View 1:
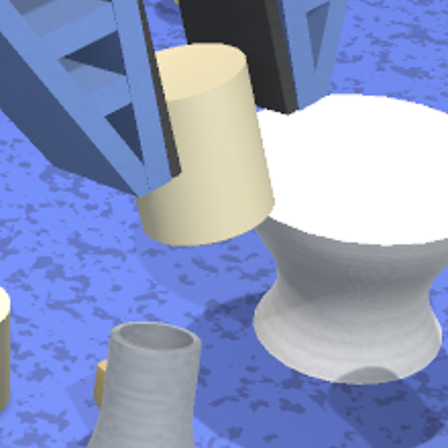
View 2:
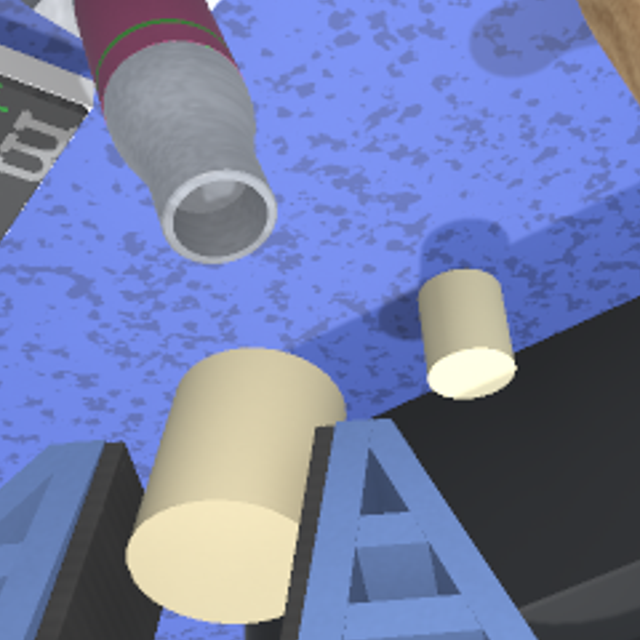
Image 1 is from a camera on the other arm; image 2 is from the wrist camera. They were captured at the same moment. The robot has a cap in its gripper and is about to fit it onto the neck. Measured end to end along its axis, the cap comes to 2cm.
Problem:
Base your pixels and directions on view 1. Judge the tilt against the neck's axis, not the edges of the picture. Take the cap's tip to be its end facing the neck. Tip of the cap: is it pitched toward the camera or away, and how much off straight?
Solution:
Away, 12.4°

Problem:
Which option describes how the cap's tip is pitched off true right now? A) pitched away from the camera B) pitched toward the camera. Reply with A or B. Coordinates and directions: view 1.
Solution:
A

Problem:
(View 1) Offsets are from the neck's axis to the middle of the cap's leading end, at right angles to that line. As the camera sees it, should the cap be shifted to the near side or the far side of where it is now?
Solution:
the far side

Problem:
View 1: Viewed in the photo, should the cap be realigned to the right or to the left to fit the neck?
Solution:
Left

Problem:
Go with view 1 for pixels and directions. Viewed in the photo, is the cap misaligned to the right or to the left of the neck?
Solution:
Right

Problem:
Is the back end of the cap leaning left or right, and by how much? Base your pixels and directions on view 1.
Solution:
Left, 17.8°

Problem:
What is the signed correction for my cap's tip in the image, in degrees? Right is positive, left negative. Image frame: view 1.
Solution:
-17.8°

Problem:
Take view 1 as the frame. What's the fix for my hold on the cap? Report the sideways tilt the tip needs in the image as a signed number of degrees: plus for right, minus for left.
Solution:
-17.8°
